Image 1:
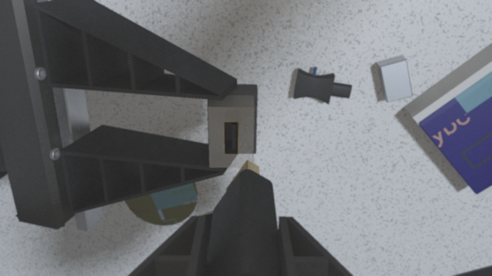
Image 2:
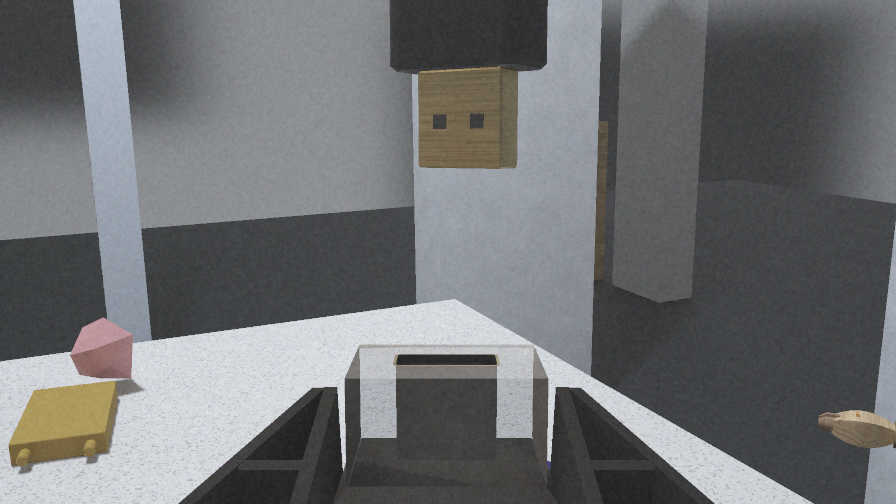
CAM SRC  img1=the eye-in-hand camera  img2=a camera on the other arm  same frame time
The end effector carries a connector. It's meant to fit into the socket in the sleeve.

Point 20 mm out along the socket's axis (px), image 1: (229, 164)
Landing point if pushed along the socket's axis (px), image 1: (243, 145)
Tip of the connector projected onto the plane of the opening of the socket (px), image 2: (466, 351)
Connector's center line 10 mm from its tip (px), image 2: (467, 86)
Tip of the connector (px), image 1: (242, 177)
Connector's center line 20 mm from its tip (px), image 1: (242, 214)
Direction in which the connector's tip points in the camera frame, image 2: [0.00, 0.99, 0.13]
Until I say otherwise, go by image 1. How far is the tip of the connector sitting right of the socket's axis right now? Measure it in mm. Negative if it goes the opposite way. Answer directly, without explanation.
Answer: +4
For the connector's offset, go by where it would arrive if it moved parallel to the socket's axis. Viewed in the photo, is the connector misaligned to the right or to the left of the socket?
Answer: Right
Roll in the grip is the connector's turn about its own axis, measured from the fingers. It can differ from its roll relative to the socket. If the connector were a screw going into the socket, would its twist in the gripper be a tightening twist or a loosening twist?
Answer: It would be a tightening twist of 32 degrees.
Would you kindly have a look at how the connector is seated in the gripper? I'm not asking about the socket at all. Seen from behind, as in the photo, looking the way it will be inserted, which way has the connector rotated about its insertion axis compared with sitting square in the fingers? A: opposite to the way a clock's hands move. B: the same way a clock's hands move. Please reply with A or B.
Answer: B
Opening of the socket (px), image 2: (446, 360)
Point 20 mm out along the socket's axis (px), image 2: (446, 199)
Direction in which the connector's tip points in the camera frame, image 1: [0.00, -0.40, 0.92]
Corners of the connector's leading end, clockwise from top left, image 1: (247, 159), (259, 166), (238, 195), (226, 188)
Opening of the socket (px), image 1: (231, 138)
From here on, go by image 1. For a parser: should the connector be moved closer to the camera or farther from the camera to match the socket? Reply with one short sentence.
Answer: It should be moved closer to the camera.
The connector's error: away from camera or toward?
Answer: Away from the camera.
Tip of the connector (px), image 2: (467, 167)
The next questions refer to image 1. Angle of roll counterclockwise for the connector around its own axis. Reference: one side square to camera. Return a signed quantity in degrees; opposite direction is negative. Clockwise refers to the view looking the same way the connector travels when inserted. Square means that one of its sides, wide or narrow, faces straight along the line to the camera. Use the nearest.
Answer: -32
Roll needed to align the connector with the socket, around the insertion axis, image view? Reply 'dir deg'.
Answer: ccw 32
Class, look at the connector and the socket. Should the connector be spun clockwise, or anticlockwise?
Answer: anticlockwise
